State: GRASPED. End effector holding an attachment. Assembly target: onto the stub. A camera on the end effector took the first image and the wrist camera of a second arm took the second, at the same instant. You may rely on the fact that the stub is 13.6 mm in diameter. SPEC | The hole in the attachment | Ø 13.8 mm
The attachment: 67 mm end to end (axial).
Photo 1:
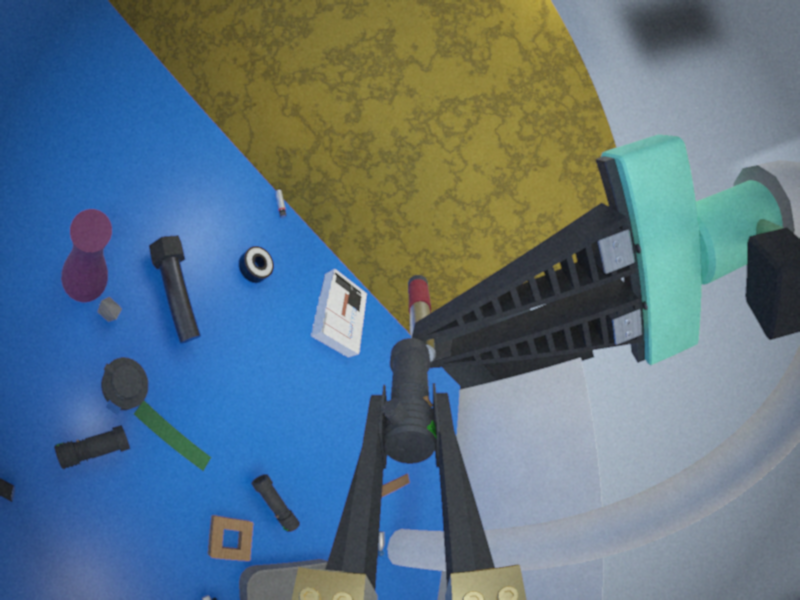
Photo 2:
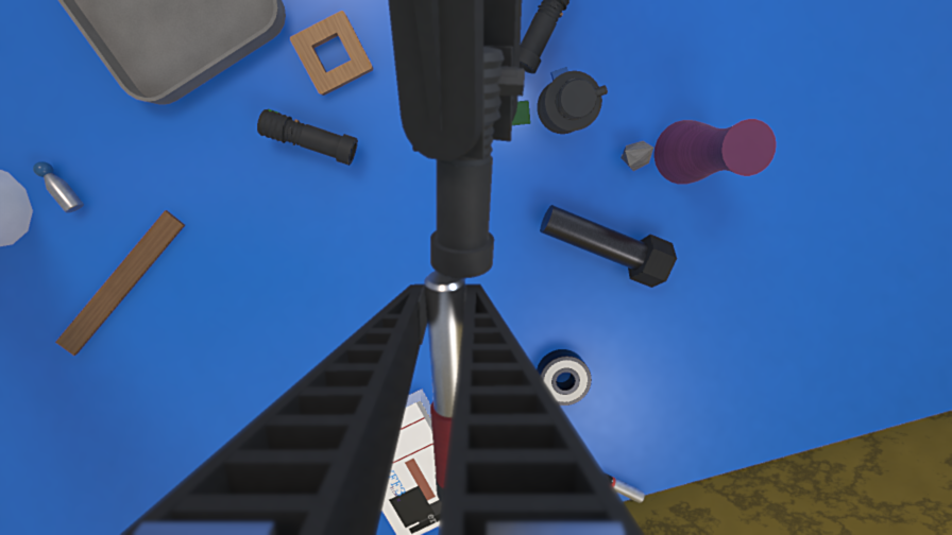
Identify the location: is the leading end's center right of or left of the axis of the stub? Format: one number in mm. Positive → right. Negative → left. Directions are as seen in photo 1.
-7.2
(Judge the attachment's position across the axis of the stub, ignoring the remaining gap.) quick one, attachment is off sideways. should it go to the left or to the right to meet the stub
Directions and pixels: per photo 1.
to the right
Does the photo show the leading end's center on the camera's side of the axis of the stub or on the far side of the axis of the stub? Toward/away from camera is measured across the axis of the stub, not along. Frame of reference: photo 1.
Camera's side
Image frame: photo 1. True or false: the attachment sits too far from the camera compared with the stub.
False
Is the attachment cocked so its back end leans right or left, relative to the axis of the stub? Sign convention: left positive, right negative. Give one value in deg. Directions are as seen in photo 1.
0
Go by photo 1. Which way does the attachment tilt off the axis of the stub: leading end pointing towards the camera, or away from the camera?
Away
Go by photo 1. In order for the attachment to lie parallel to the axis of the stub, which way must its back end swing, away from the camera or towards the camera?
Away
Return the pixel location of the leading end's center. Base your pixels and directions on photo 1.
[410, 354]
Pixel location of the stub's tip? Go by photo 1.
[423, 356]
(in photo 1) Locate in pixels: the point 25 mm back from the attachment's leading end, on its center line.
[410, 382]
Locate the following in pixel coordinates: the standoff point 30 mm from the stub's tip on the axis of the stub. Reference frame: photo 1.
[425, 392]
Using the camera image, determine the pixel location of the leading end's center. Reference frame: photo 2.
[461, 262]
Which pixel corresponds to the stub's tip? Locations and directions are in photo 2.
[444, 277]
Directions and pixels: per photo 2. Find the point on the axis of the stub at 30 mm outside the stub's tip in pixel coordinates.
[439, 191]
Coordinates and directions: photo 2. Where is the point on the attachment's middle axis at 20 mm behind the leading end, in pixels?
[463, 208]
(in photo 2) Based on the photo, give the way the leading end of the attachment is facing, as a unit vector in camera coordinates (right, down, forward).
[-0.04, 0.87, 0.48]
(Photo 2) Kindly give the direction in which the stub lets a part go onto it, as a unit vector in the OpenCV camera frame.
[0.01, 0.88, 0.47]
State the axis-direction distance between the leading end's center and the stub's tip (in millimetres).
2.4
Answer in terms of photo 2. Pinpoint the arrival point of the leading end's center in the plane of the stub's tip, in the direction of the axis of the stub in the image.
[461, 268]
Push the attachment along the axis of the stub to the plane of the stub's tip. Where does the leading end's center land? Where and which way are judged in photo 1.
[410, 352]
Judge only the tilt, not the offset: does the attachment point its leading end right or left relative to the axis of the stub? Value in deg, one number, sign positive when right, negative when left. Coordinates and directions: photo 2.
-3
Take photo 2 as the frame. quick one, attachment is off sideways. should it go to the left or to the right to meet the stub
to the left
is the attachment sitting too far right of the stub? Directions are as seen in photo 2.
yes
